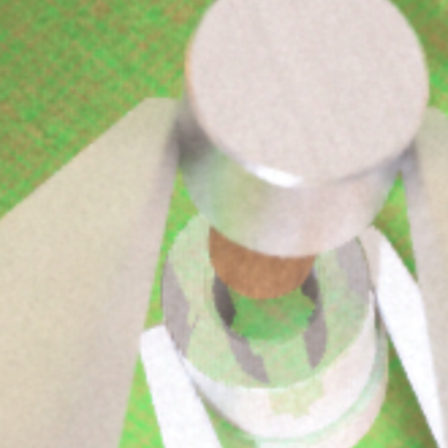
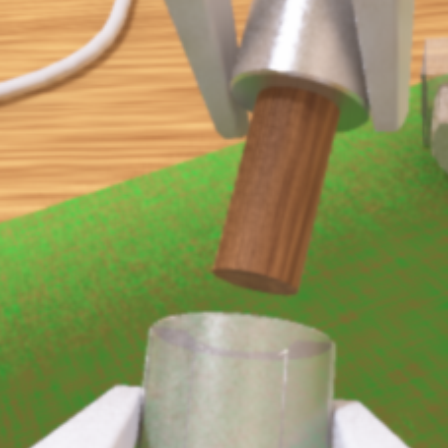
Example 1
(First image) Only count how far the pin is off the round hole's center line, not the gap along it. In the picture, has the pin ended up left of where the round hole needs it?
No
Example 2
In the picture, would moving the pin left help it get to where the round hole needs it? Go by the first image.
Yes
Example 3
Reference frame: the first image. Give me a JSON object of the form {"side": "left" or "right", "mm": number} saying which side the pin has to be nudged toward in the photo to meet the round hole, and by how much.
{"side": "left", "mm": 0.9}
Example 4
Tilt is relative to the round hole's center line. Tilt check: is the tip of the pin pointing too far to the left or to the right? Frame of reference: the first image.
left
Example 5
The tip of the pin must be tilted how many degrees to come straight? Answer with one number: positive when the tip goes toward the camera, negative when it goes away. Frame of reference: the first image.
+4°
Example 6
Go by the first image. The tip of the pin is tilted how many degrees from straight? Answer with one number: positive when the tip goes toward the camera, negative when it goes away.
-4°
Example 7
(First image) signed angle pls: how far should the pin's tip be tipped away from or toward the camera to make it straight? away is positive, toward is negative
-4°
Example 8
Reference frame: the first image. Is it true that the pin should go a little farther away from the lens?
No
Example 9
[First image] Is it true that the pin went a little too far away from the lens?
Yes
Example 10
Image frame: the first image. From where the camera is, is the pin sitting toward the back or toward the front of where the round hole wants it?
back
